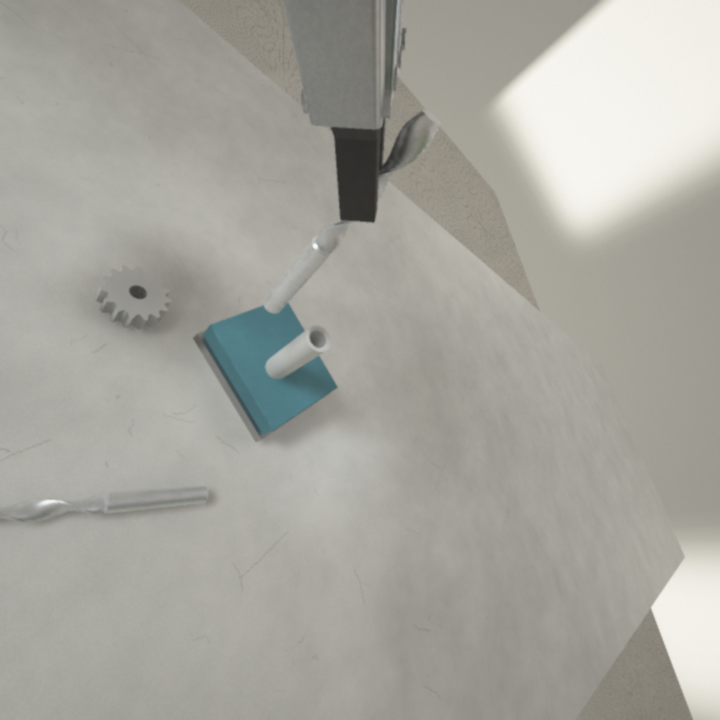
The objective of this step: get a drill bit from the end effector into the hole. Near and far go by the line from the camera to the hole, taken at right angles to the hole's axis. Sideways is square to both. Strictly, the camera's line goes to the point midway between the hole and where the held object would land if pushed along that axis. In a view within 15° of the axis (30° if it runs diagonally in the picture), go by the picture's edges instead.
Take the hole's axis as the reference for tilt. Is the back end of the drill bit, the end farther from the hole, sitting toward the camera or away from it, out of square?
Away from it
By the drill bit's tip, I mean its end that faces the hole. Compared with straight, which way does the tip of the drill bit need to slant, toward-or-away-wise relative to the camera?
Away from the camera
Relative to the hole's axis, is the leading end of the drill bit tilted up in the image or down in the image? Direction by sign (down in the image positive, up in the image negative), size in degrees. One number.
3
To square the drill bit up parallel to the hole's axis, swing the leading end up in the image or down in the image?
Up
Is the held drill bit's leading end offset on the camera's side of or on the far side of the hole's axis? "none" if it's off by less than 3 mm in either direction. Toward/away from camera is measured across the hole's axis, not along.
Camera's side
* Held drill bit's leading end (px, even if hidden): (271, 306)
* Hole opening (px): (318, 338)
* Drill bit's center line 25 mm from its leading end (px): (299, 273)
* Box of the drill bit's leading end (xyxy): [264, 299, 278, 312]
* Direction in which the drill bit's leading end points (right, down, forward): [-0.62, 0.42, 0.67]
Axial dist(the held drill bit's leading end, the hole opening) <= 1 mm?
No
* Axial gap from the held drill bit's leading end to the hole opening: 4 mm
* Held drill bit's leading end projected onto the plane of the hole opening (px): (267, 310)
